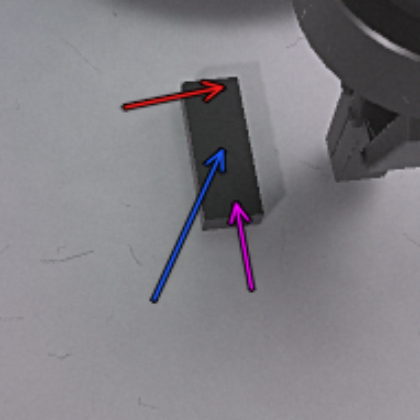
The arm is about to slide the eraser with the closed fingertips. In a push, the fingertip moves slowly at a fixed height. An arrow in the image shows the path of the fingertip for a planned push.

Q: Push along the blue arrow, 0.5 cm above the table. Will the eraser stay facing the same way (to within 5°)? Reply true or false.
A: false
